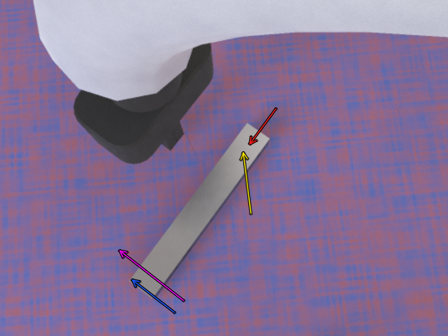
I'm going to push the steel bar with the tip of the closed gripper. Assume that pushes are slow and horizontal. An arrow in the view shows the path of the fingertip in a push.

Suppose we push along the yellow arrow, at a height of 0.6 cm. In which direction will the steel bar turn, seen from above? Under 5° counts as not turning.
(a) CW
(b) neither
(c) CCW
c
